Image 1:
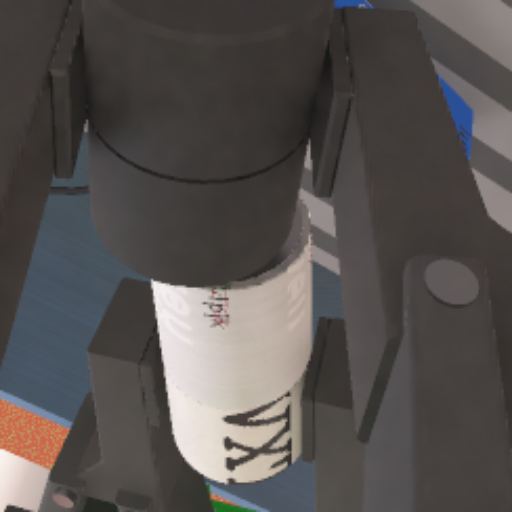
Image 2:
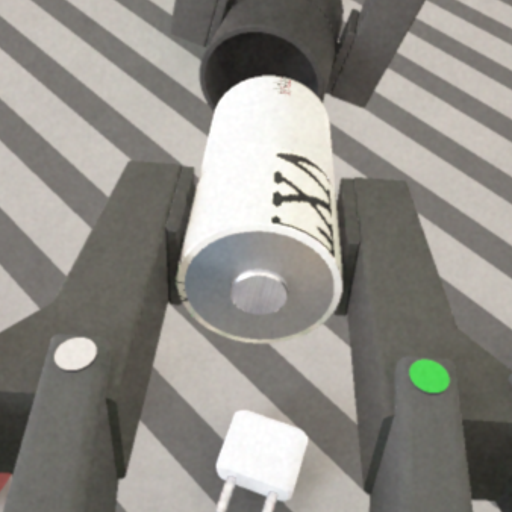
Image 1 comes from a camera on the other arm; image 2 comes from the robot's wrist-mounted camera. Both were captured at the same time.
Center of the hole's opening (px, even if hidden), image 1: (193, 200)
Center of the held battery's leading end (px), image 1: (227, 222)
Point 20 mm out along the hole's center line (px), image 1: (187, 281)
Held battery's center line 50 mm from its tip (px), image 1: (241, 416)
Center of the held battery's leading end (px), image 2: (271, 129)
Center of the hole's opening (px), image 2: (260, 85)
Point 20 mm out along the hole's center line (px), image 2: (240, 133)
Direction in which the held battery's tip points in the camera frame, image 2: [0.02, -0.57, 0.82]
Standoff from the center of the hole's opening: 9.4 mm
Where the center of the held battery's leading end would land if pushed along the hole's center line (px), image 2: (278, 107)
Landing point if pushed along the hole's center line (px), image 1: (232, 183)
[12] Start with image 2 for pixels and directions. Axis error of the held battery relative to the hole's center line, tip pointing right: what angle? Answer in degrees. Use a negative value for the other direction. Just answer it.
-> -7
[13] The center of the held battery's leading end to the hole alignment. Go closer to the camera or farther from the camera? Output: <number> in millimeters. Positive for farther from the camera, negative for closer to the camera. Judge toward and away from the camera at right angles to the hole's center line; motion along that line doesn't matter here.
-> -3.7
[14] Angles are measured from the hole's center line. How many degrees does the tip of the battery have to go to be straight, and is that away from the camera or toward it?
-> 7°, toward the camera
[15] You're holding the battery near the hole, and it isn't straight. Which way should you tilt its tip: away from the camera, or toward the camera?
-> toward
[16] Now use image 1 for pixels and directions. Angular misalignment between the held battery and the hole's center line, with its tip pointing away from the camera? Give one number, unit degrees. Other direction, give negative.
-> +6
